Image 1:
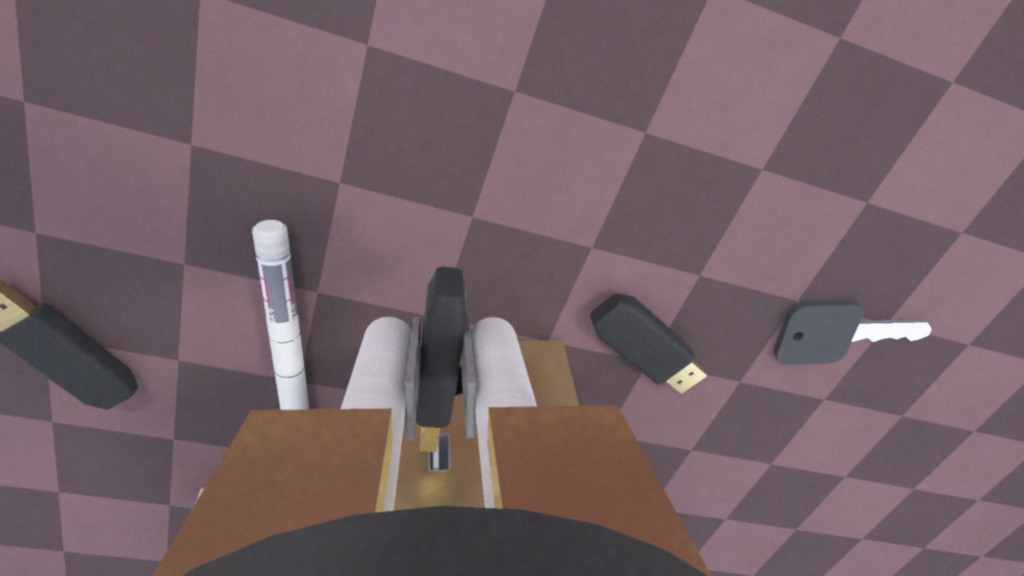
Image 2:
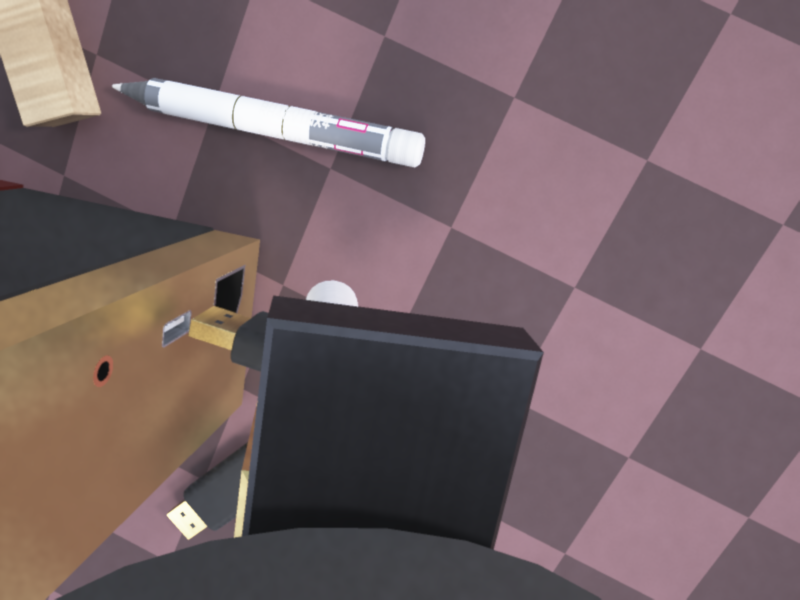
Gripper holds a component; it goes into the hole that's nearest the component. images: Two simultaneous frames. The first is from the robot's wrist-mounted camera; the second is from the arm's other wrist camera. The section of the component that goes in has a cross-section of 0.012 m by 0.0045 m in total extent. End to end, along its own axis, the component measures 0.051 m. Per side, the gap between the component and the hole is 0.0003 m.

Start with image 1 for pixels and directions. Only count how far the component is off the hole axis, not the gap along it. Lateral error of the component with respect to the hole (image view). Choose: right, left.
Left
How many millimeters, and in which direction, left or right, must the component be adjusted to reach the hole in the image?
3 mm, right
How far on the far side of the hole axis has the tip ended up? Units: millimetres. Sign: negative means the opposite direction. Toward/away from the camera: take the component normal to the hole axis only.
1
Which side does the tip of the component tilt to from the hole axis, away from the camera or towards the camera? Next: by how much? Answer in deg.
1° towards
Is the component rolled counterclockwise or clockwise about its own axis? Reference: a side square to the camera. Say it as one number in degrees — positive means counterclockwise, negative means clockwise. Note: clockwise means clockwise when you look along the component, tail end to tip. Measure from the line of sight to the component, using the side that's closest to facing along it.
5
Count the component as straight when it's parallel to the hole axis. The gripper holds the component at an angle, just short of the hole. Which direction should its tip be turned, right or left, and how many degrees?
Right, 6 degrees
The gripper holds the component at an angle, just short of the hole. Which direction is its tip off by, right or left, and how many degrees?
Left, 6 degrees
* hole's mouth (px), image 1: (439, 451)
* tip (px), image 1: (428, 435)
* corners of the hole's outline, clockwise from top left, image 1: (430, 434), (448, 434), (448, 469), (429, 470)
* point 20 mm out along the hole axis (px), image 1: (439, 400)
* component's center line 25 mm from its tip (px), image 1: (438, 366)
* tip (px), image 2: (200, 320)
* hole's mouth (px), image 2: (177, 328)
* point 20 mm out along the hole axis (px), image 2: (253, 346)
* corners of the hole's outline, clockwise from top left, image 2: (164, 326), (190, 311), (188, 330), (162, 346)
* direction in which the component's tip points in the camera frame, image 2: [-0.95, -0.30, 0.09]
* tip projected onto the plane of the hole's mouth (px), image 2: (180, 315)
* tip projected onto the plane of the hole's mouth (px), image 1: (428, 448)
